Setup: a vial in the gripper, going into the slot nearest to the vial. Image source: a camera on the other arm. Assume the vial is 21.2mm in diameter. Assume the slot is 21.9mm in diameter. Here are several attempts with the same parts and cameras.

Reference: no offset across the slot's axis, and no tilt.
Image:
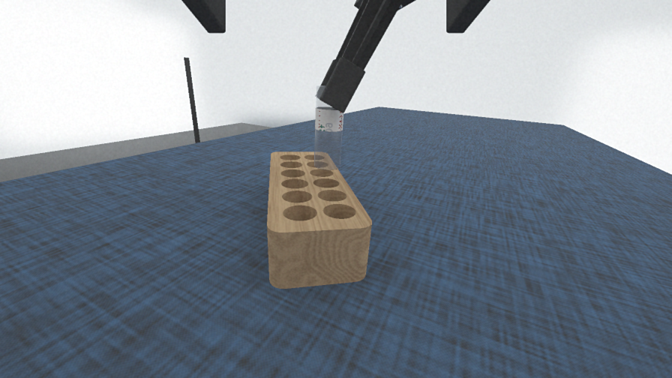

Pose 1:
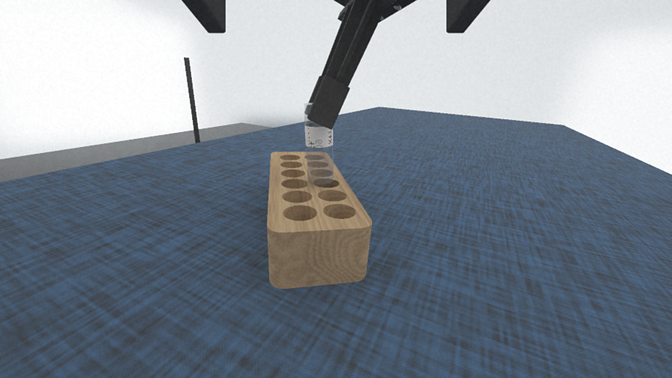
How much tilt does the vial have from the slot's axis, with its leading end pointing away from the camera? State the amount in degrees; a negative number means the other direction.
0

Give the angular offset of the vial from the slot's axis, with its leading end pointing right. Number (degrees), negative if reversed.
4

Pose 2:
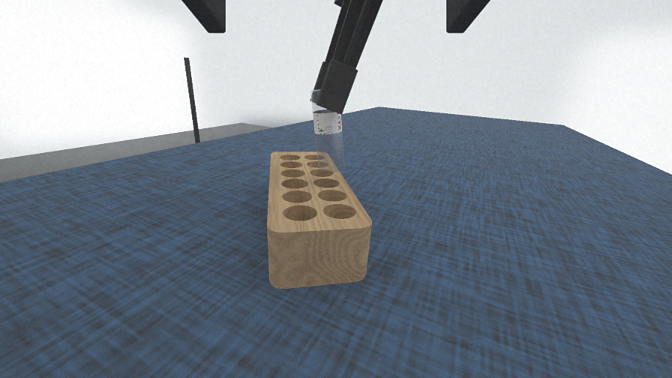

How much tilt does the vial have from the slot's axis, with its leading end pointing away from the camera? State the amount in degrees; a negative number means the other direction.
1

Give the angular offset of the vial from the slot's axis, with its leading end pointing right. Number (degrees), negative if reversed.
8

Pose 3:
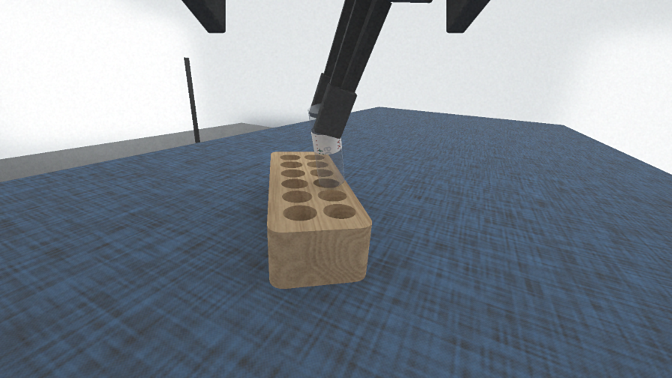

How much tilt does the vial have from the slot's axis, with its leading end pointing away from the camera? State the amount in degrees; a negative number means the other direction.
14

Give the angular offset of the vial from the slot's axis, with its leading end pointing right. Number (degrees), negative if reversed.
8

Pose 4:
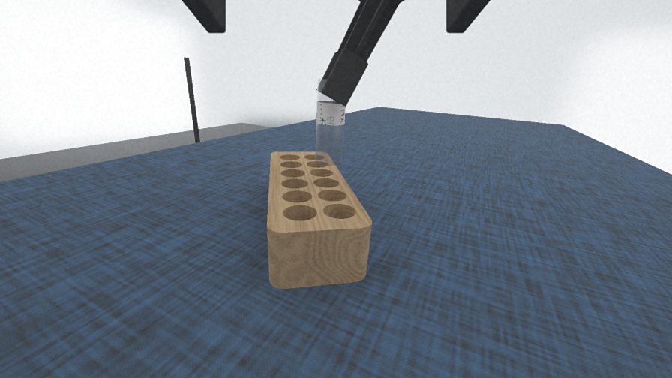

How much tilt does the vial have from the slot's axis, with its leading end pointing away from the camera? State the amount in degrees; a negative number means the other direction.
0

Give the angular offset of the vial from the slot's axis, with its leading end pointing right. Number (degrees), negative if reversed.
0
